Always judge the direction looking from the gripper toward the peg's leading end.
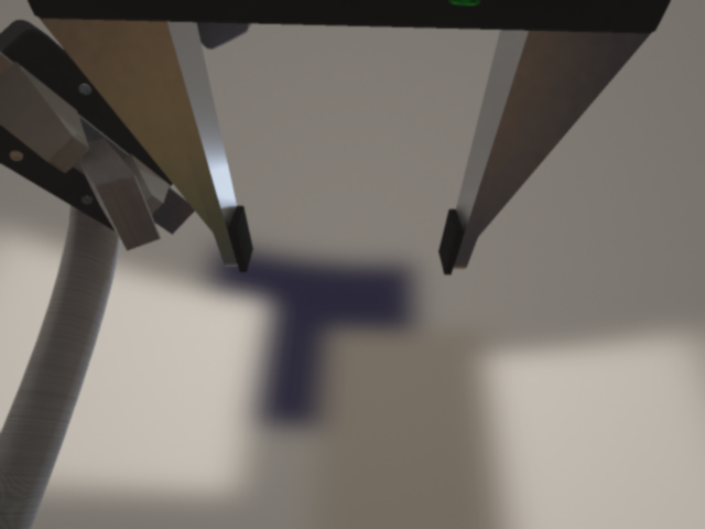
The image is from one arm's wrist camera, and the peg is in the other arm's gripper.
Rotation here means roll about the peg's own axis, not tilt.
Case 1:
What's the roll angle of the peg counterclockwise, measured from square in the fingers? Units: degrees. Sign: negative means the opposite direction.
+31

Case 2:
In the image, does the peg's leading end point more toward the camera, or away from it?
Toward

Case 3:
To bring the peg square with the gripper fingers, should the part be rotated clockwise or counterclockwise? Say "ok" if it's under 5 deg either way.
Clockwise
